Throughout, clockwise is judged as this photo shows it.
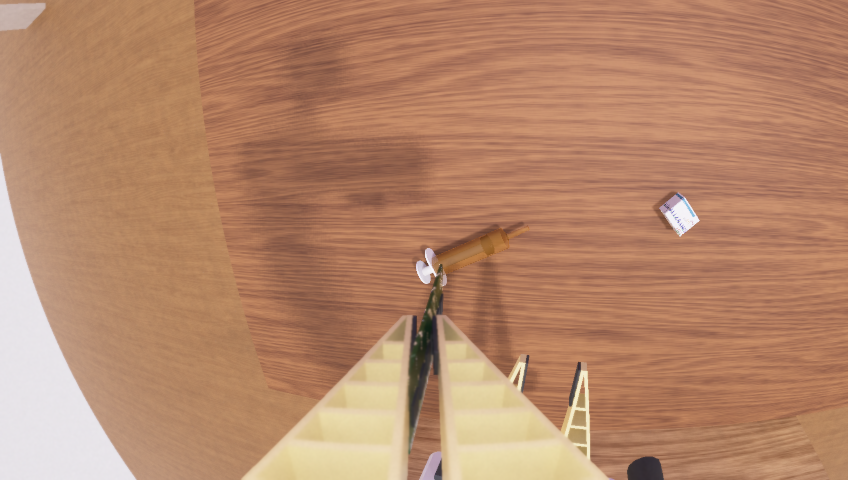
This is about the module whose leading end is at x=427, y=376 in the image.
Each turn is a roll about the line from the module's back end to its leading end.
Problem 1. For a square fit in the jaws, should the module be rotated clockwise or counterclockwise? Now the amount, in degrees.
Counterclockwise, 9 deg
